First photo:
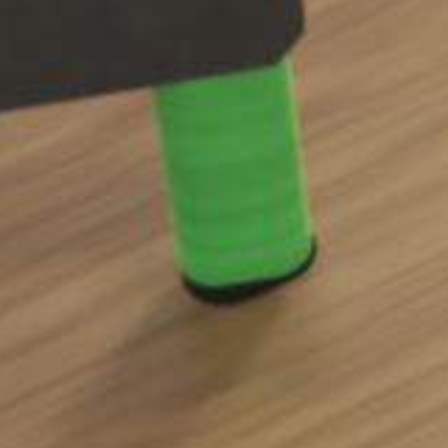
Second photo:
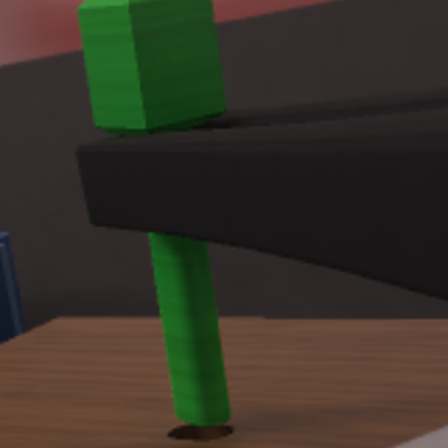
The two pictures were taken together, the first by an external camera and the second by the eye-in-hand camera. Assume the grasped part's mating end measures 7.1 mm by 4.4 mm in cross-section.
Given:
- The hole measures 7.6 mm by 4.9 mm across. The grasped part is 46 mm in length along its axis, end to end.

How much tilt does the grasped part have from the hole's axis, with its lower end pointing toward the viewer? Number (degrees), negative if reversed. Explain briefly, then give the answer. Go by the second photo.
If it were straight, the grasped part would be seen about 73° from end-on
It's seen about 72° from end-on
Its top leans 73 - 72 = 1° toward the viewer, so its lower end points away from the viewer
=> -1
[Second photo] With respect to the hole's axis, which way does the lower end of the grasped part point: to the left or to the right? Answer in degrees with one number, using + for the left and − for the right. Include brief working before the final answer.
Lower end at [203, 418]
30 mm back along its center line: [163, 142]
If it were straight, that would be at [154, 143]
The difference has a component of 8.6 px to the right
At about 9.66 px/mm, that's 8.6 / 9.66 = 0.9 mm
Its top leans asin(0.9 / 30) = 2° that way, so its lower end points to the left
=> 2
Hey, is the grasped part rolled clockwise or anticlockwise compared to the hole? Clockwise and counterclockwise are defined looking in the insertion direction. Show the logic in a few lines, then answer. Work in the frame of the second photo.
Across its lower end, its midline runs from [186, 423] to [220, 412]
Matched to the hole, that would run from [192, 424] to [214, 411]
So it's rolled about 22° clockwise
=> clockwise
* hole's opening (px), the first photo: [249, 261]
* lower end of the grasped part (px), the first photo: [245, 252]
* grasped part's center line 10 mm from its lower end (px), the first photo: [227, 127]
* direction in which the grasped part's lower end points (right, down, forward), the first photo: [0.00, 0.70, 0.72]
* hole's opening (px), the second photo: [200, 432]
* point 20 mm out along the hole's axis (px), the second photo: [168, 250]
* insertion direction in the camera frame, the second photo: [0.19, 0.98, 0.11]
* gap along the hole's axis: 1.4 mm
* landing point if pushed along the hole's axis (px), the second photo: [205, 430]
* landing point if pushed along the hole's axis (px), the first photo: [246, 269]
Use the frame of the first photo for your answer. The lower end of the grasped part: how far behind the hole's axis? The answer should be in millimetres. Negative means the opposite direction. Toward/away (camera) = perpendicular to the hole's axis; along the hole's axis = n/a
-0.6
